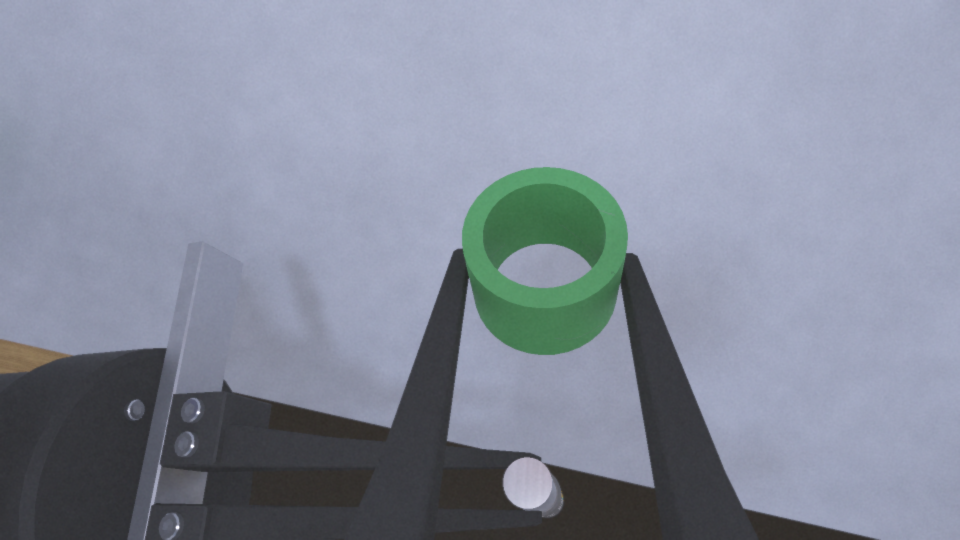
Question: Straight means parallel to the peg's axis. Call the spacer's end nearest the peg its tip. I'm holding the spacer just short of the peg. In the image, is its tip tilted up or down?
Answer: Down

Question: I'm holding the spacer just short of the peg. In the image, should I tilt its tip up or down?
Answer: Up

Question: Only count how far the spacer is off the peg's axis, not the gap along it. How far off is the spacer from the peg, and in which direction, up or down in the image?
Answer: 34 mm up

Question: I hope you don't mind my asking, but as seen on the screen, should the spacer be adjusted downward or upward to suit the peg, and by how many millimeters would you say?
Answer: Downward, 34 mm

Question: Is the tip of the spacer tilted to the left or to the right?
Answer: The tip is tilted to the left.

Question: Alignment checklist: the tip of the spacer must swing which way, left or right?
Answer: right

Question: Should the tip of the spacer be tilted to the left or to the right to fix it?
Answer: The tip should be tilted to the right.

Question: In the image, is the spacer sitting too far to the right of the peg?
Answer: Yes

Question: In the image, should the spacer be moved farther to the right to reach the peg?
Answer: No
